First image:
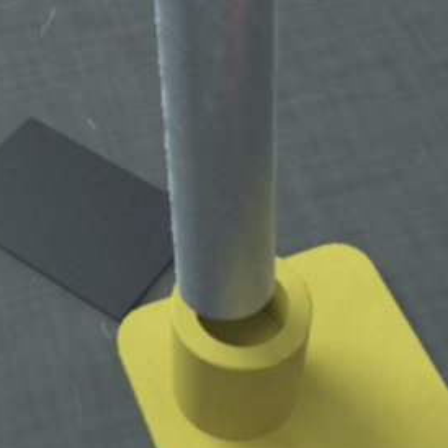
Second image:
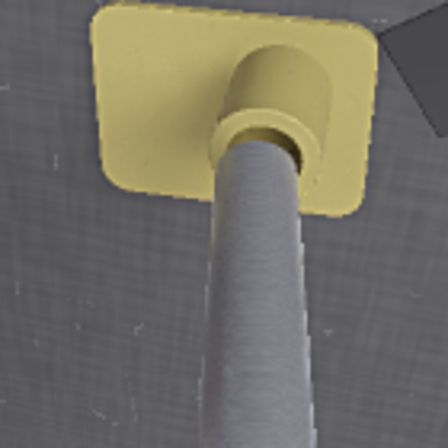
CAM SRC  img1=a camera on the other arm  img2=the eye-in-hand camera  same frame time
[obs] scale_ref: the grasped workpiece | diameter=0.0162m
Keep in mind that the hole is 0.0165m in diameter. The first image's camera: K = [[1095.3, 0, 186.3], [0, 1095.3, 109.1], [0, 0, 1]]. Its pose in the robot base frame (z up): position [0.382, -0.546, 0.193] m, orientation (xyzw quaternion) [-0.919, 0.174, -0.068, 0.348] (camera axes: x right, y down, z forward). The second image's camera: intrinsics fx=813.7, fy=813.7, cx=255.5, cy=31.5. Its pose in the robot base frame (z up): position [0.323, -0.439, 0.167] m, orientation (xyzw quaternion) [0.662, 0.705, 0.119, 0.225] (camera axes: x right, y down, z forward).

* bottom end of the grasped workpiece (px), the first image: (226,281)
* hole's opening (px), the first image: (241,304)
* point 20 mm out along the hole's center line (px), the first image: (247,238)
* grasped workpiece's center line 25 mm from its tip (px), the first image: (222,169)
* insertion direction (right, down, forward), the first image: [0.00, 0.66, 0.75]
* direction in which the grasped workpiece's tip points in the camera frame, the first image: [0.05, 0.77, 0.64]
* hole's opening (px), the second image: (264,158)
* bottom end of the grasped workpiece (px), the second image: (255,174)
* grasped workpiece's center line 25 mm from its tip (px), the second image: (255,267)
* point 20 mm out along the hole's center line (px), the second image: (248,222)
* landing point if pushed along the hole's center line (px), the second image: (263,145)
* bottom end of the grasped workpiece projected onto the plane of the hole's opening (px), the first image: (224,312)
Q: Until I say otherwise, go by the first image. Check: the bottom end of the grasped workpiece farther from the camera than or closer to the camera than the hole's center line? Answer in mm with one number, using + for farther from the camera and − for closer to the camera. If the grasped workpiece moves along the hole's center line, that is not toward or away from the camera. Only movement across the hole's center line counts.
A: -2
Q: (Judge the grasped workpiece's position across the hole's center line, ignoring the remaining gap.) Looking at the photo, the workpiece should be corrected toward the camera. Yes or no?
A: No
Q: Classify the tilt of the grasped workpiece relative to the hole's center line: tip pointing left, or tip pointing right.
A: right
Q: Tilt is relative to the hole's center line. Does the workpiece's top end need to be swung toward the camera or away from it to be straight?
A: The top end needs to be swung toward the camera.
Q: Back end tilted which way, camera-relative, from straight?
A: Away from the camera.
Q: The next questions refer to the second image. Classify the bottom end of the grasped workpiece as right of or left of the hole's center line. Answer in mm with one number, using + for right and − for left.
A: -1
